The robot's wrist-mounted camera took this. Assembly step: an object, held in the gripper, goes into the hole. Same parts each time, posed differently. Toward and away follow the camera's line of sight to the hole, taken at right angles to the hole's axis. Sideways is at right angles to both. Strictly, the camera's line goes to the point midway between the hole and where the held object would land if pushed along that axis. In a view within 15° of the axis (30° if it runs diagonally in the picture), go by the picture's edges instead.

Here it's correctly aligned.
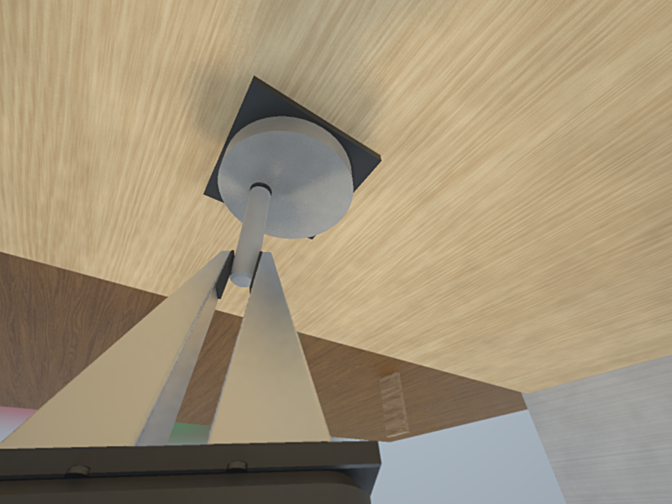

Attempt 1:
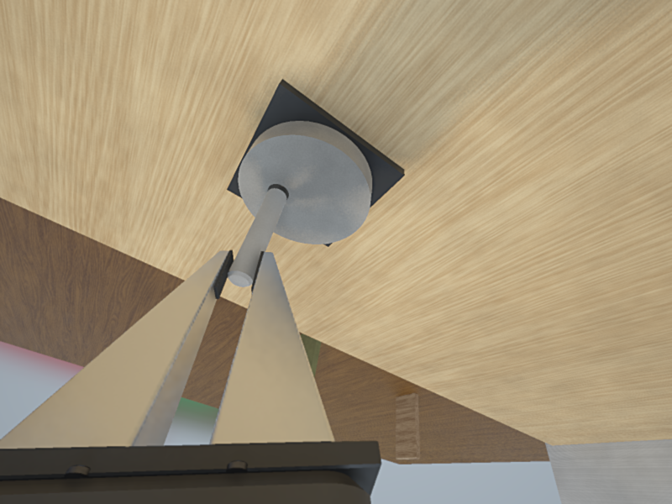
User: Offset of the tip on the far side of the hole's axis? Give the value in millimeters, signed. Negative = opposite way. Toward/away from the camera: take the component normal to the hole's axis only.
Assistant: 0
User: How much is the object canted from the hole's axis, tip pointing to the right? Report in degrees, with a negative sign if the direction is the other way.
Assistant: 0

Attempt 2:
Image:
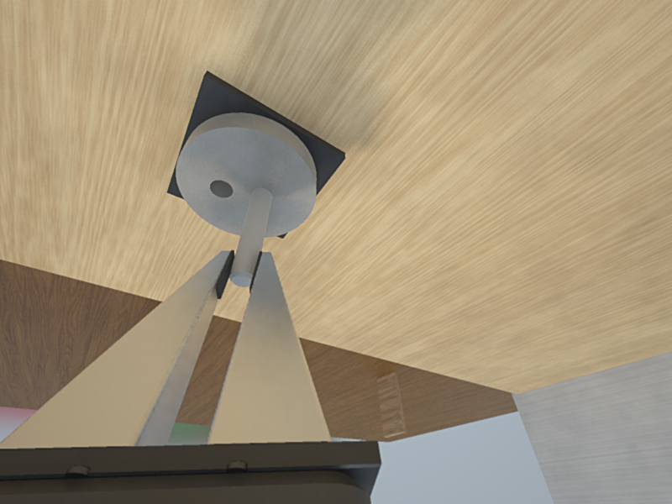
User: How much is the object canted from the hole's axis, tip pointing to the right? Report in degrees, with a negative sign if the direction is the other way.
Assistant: +1

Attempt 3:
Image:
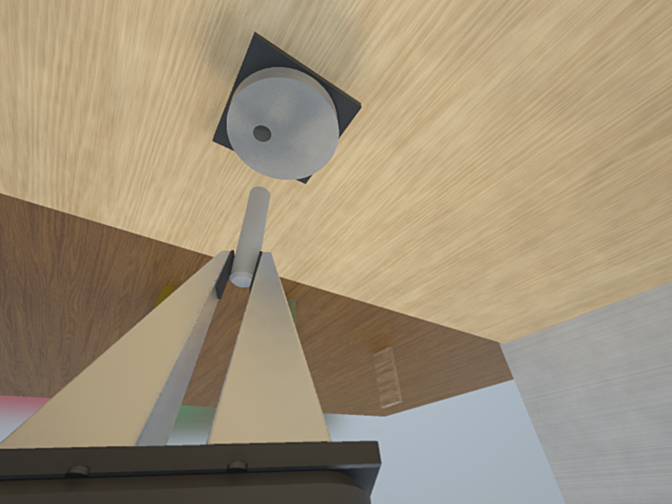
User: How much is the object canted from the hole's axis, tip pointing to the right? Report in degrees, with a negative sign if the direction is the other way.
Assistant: +3

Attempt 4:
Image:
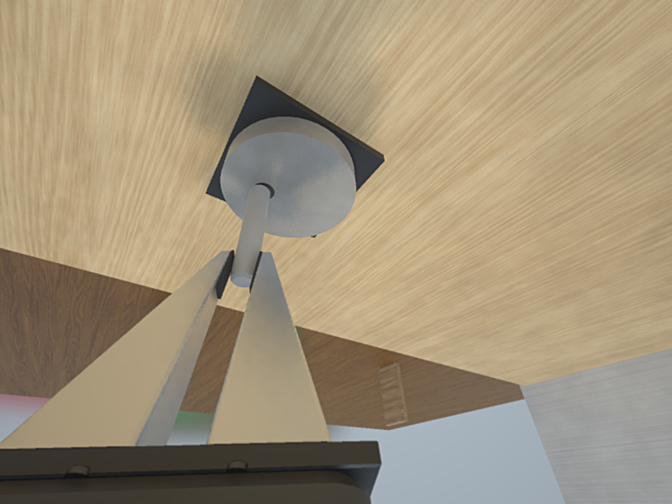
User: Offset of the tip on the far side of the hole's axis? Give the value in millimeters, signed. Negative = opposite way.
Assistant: -1
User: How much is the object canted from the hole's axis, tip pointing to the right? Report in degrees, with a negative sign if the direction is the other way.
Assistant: 0

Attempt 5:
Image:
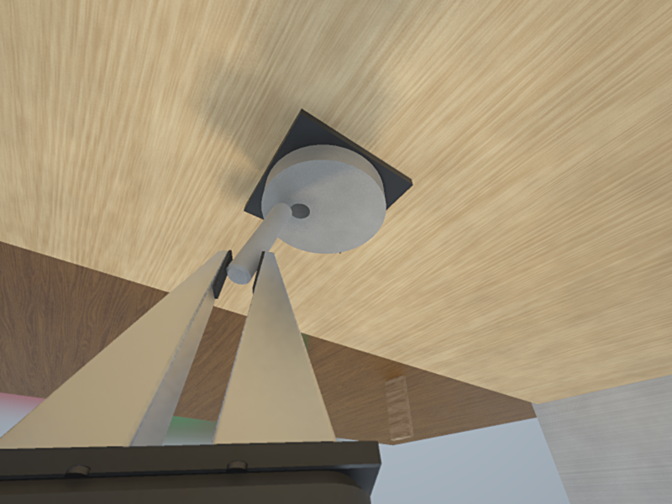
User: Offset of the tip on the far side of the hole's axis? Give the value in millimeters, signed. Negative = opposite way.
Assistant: -4
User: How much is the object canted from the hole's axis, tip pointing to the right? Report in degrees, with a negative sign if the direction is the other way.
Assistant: +13

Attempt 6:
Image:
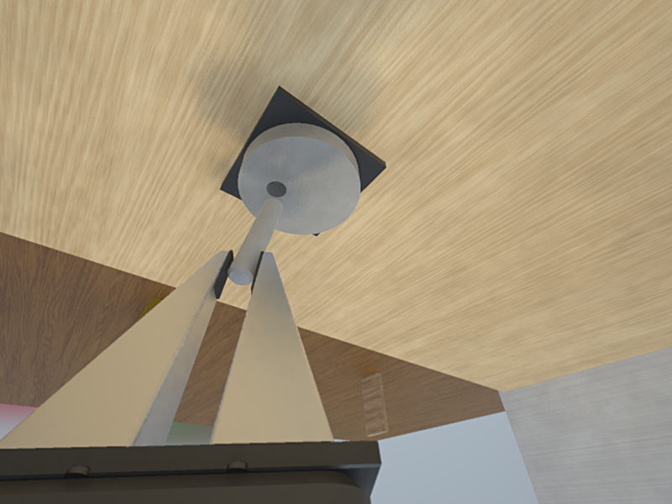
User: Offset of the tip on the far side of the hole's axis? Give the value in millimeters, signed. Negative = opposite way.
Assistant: -2
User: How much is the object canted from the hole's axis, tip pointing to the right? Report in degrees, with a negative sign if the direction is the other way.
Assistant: +9

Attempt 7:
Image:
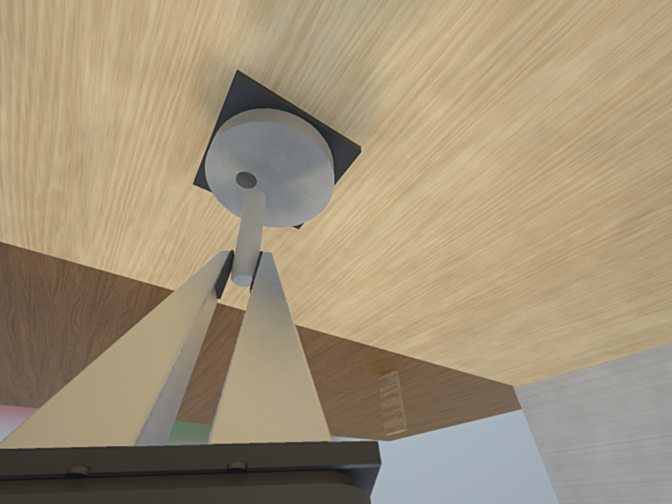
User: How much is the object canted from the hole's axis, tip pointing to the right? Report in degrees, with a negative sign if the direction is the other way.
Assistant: -2
